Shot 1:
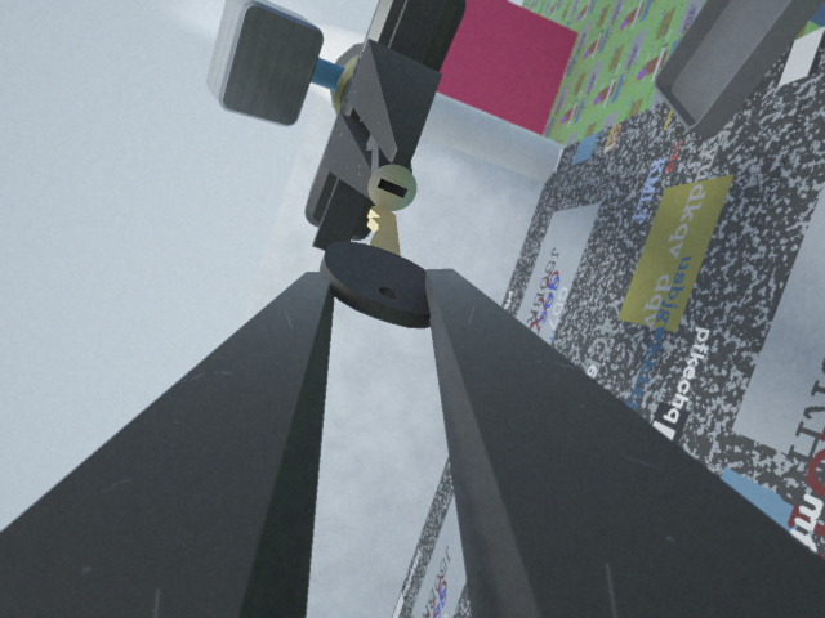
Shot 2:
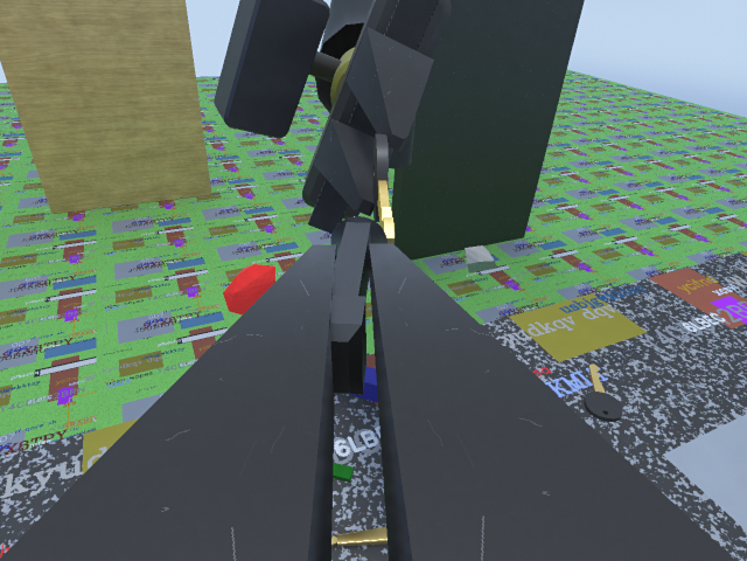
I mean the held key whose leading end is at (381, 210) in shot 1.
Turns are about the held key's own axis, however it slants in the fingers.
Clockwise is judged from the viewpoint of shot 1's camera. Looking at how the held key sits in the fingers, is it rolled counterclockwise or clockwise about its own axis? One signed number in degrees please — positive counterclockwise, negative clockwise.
-22.5
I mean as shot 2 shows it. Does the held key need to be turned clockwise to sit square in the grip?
yes
